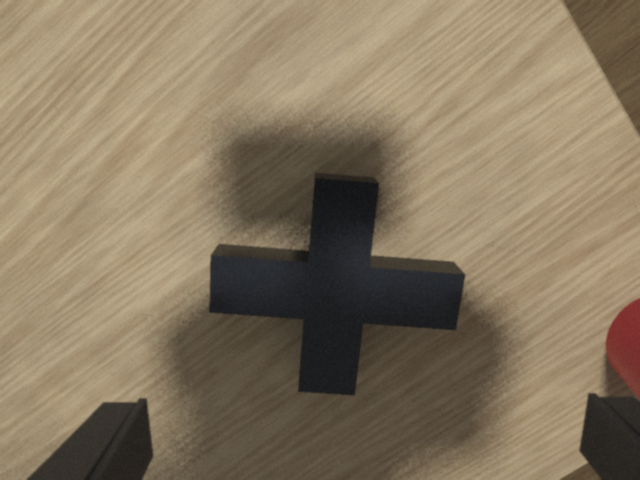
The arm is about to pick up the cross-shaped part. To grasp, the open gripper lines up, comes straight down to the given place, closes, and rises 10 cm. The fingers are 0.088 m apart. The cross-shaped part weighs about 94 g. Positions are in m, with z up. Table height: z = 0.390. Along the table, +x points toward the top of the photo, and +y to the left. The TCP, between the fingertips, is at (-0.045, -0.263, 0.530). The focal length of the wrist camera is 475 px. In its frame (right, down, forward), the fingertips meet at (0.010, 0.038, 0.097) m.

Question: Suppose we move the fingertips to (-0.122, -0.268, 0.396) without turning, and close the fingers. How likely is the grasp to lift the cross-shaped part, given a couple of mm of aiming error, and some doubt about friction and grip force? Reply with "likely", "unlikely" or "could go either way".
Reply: could go either way
